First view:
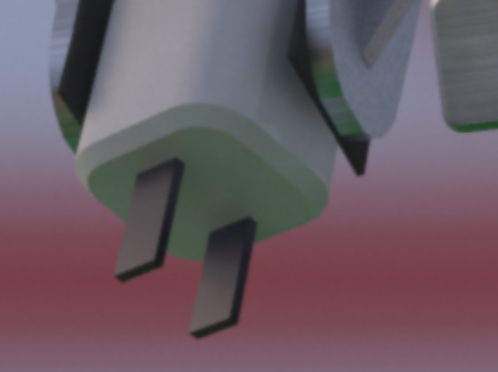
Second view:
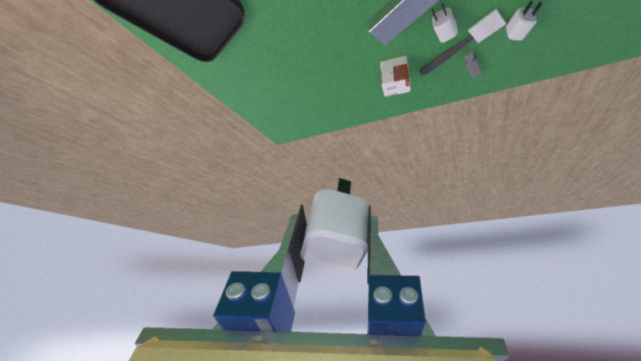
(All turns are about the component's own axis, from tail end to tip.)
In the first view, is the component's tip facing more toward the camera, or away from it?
Toward
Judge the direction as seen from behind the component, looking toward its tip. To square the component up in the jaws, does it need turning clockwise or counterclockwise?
Counterclockwise
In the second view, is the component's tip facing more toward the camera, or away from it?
Away
